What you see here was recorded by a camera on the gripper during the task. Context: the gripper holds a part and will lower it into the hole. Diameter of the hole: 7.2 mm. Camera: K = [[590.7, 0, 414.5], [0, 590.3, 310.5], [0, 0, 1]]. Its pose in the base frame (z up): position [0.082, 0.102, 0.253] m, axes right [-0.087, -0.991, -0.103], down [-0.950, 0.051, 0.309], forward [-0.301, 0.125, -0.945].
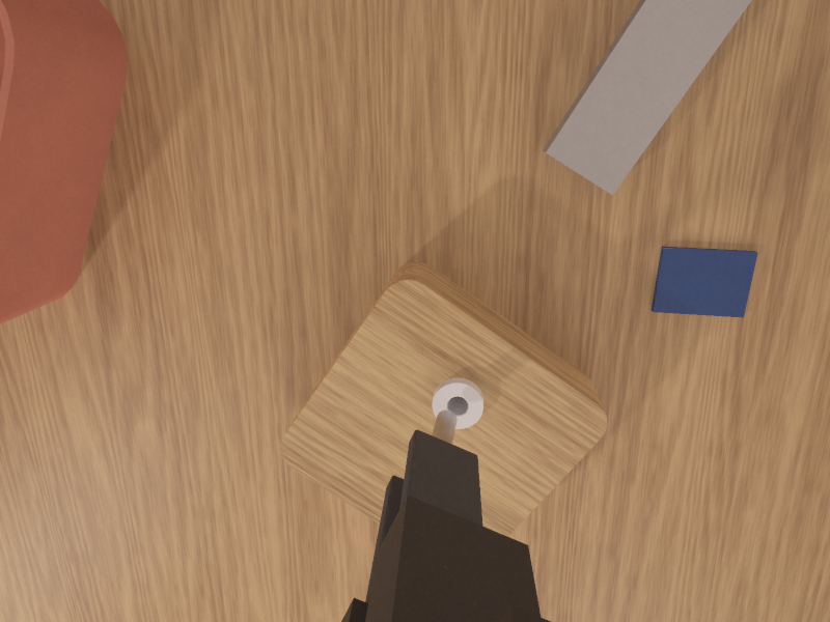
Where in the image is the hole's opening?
(457, 406)

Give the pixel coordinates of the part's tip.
(446, 419)

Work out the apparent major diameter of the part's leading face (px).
21 px

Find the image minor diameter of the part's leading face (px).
18 px

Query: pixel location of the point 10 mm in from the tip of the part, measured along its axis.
(443, 434)

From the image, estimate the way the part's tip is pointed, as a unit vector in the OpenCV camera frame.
[0.17, -0.32, 0.93]

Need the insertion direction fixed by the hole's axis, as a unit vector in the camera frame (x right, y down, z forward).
[0.10, -0.31, 0.95]

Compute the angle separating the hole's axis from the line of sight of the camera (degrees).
27°

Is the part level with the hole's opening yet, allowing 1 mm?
No

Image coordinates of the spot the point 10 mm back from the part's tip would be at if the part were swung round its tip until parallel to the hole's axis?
(445, 434)

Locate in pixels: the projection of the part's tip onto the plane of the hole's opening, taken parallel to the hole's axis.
(447, 410)

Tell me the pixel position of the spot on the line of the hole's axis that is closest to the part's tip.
(457, 415)

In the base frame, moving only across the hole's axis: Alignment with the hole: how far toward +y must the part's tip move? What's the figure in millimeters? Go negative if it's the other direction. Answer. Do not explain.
-3.5

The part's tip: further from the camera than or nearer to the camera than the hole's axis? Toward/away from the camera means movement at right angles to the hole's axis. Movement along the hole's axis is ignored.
Further

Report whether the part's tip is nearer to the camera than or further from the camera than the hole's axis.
Further

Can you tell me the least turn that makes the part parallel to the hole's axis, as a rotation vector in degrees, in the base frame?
[4, 0, 0]

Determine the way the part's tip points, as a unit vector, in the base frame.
[0.01, -0.07, -1.00]

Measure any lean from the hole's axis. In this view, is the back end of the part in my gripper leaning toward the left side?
Yes

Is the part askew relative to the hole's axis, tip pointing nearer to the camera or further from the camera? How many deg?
Nearer, 1°

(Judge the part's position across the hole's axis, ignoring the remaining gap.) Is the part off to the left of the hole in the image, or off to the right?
It's off to the left.

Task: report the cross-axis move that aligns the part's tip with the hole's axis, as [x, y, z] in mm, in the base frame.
[1.5, -3.5, 0.0]
